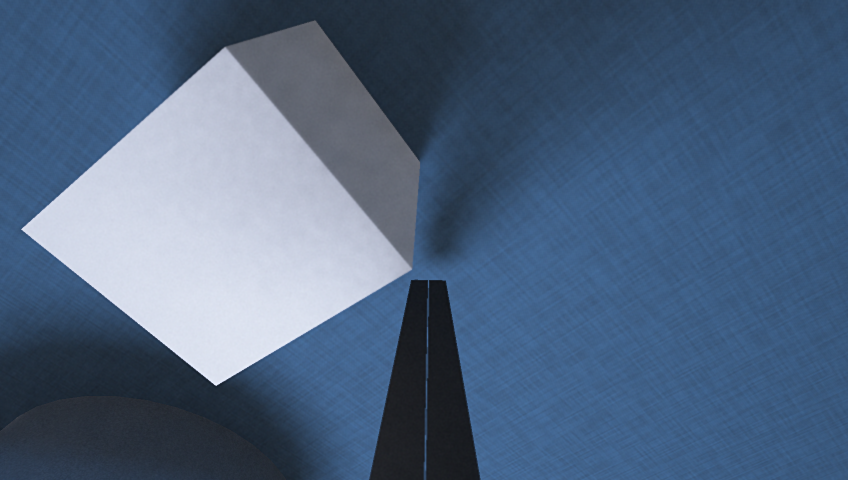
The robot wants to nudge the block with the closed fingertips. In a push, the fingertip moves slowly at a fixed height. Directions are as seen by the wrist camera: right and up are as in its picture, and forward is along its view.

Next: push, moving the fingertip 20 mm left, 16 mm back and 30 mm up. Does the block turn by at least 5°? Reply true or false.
true
